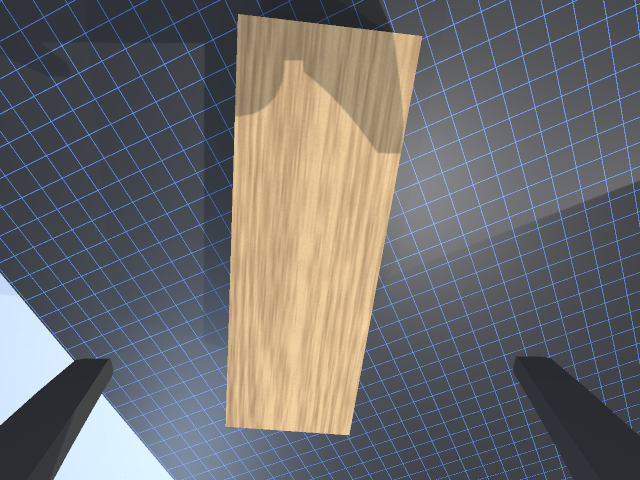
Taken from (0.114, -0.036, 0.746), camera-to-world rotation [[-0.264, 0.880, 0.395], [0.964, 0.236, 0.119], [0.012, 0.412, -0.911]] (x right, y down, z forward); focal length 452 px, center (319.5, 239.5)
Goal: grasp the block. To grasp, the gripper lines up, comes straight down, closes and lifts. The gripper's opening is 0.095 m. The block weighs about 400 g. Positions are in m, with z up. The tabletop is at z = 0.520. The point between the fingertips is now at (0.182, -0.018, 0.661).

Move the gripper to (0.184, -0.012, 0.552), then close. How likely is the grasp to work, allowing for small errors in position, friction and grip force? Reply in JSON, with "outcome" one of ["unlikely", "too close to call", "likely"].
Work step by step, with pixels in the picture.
Open fingertips: (221, 212) and (428, 212)
Their height above the table: 0.032 m
Way in: clear.
The fingers overlap it by 0.025 m from their tips.
Width at the pads: 0.063 m
Once gripped, the pads press on it about 5° from head-on.
Weight: about 400 g
Center of mass: (306, 240), 0.016 m horizontally from the middle of where it's gripped
The pads can hold that.
Answer: {"outcome": "likely"}
